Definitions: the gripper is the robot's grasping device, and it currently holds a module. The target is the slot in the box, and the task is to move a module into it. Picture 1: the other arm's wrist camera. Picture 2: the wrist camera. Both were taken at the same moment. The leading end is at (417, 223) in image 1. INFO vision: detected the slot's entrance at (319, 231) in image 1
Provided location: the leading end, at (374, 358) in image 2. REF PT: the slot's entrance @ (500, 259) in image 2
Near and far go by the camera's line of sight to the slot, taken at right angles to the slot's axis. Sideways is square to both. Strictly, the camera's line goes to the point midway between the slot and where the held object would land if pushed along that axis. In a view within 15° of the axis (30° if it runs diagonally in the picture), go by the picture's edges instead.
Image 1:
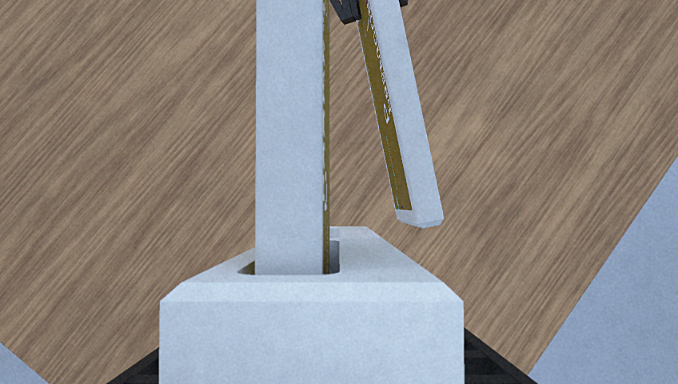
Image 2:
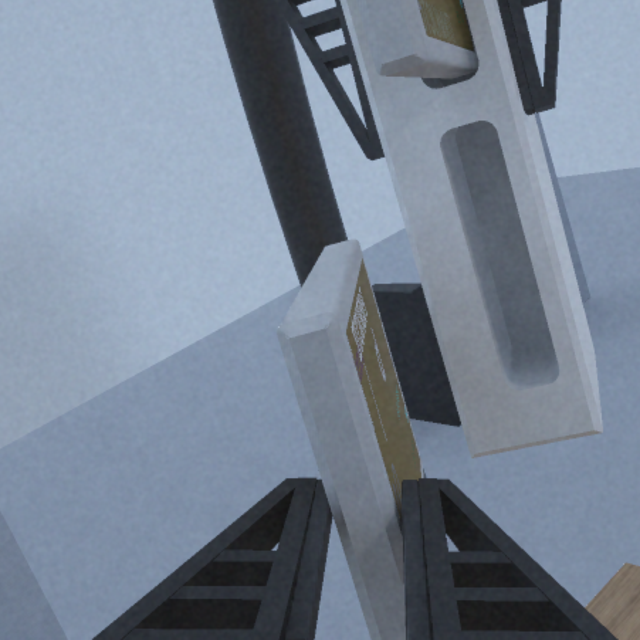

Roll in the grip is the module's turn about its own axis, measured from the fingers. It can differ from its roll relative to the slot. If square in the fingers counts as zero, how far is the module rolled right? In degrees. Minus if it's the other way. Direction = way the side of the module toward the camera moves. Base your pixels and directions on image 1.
16
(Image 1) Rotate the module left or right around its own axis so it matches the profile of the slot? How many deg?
1° right
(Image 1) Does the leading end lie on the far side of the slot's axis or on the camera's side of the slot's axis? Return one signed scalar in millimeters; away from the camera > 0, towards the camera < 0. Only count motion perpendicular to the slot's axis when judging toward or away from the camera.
15
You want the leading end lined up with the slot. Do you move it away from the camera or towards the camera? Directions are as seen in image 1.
towards
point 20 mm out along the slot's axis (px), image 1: (319, 160)
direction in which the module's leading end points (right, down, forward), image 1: [0.20, 0.98, -0.03]
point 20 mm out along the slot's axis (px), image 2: (492, 281)
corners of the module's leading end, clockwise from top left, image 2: (330, 250), (353, 244), (416, 461), (393, 467)
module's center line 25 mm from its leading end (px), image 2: (371, 393)
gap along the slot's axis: 2 mm
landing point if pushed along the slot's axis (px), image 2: (376, 355)
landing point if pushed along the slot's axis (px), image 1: (417, 229)
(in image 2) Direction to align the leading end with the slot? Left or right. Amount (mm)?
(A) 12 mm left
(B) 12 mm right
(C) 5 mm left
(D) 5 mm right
B
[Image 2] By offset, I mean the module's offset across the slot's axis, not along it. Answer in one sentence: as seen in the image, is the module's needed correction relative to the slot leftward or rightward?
Its needed correction is rightward.
